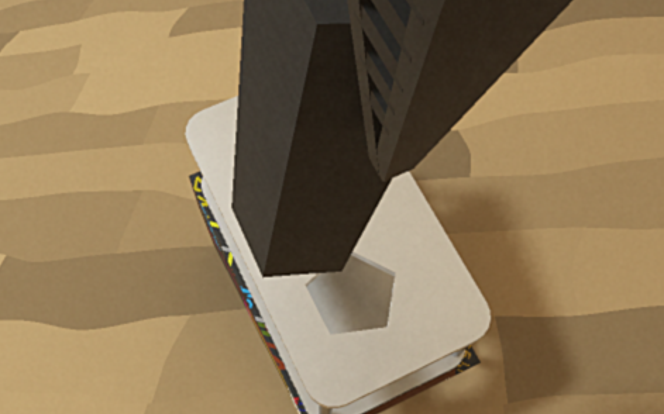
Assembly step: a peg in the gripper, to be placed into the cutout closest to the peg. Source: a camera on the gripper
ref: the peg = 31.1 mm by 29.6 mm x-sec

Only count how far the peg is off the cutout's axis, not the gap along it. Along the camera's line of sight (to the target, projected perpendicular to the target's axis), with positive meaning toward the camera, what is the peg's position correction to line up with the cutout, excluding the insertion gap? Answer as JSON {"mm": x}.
{"mm": -10}
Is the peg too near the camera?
Yes
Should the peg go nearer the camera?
No
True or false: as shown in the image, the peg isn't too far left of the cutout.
False
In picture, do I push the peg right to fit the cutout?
Yes
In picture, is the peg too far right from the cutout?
No
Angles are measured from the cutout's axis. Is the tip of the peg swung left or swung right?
It's swung left.
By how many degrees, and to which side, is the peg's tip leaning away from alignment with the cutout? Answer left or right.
7 degrees, left
